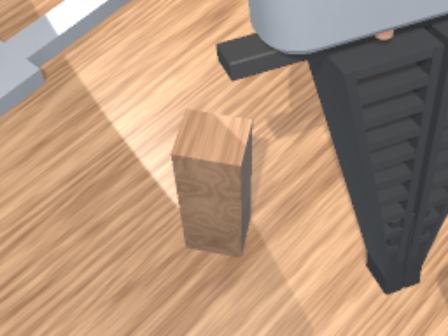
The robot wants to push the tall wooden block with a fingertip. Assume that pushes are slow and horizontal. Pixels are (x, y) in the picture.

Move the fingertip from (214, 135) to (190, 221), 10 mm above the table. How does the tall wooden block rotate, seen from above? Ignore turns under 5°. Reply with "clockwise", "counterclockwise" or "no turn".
counterclockwise
